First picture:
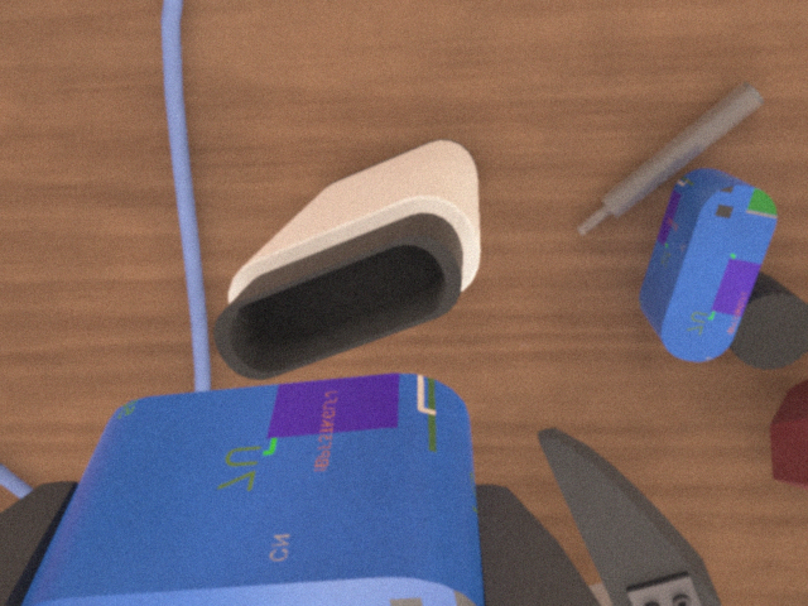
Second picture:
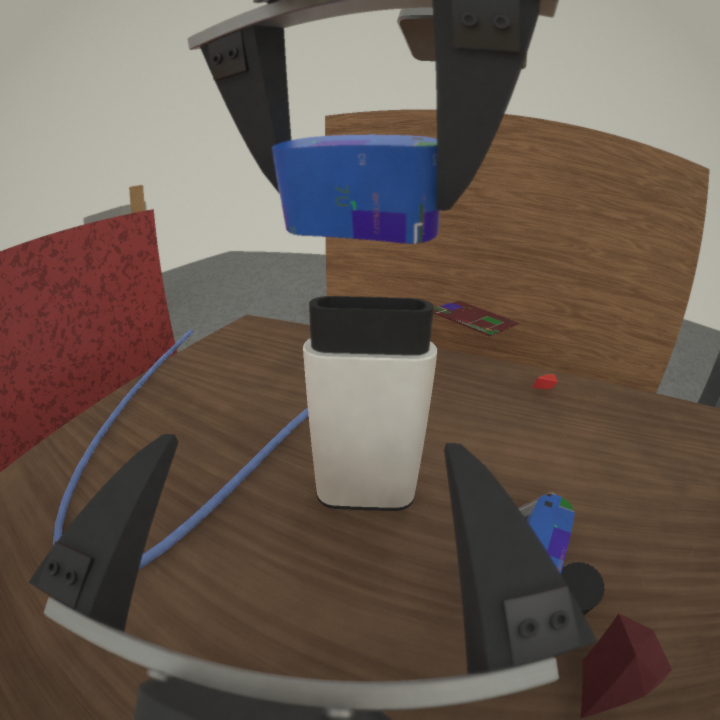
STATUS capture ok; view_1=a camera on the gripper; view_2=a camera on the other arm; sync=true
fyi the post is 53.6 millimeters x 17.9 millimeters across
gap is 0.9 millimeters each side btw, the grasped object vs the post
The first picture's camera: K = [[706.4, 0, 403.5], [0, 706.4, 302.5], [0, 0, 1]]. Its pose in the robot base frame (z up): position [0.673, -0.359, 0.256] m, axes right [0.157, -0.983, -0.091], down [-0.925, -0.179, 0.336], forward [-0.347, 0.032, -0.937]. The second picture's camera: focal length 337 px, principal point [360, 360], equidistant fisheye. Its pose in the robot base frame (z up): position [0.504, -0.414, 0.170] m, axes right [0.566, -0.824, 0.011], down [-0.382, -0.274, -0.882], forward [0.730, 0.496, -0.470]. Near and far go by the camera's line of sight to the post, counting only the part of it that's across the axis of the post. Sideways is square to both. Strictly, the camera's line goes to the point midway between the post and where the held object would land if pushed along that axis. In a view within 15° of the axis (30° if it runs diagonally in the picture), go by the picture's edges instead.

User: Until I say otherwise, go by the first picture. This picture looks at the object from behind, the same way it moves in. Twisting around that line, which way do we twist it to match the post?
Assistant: Counterclockwise.
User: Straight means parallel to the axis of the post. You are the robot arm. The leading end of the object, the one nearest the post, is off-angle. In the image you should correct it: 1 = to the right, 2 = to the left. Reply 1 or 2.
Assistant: 1
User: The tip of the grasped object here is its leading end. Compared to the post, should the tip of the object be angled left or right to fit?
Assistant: Right.
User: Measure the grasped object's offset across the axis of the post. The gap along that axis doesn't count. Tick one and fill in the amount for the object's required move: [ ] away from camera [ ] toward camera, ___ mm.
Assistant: Toward camera, 9.0 mm
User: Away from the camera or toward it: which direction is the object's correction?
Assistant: Toward the camera.
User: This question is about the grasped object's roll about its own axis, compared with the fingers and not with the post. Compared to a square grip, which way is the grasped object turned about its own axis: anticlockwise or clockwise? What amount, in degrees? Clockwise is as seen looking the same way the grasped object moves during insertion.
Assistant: 8° anticlockwise
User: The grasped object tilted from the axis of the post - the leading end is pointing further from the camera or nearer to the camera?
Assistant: Nearer
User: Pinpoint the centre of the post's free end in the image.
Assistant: [334, 311]
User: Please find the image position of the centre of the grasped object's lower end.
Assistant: [287, 435]
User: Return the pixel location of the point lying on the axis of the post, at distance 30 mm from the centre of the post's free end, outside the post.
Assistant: [299, 375]
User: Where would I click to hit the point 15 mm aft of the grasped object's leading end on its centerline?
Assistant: [272, 513]
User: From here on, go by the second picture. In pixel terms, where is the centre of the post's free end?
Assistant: [371, 302]
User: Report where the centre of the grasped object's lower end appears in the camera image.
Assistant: [359, 226]
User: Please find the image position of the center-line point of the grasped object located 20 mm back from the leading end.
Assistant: [356, 175]
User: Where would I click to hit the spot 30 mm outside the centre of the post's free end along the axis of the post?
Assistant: [372, 232]
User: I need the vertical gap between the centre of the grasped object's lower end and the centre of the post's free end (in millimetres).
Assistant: 33.5
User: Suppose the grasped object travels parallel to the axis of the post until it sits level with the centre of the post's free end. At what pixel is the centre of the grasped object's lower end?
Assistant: [358, 308]
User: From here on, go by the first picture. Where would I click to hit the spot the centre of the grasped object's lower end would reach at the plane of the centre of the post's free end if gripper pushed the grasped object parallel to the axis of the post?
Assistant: [327, 352]
